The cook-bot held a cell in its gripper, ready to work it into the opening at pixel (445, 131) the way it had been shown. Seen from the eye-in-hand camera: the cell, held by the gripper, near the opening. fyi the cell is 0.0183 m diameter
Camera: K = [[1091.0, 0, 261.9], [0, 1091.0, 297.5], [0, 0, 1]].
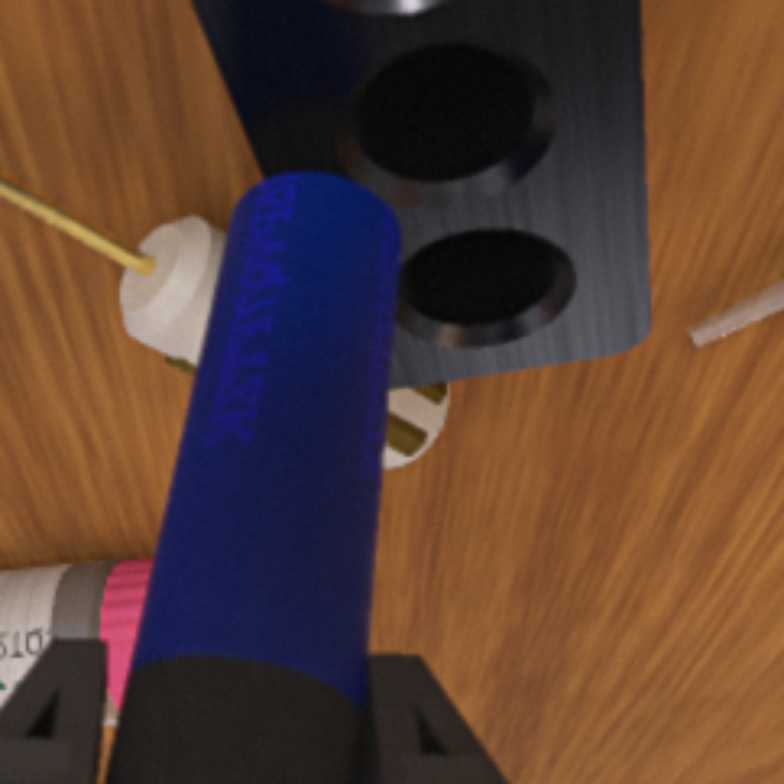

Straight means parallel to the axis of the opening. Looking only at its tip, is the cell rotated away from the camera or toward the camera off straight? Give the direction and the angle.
Away from the camera, 2°
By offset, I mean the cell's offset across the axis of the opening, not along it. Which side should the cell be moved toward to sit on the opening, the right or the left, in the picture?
right
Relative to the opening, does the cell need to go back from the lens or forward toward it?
Forward toward the lens, 7.4 mm.
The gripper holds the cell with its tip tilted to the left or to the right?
The tip is tilted to the right.
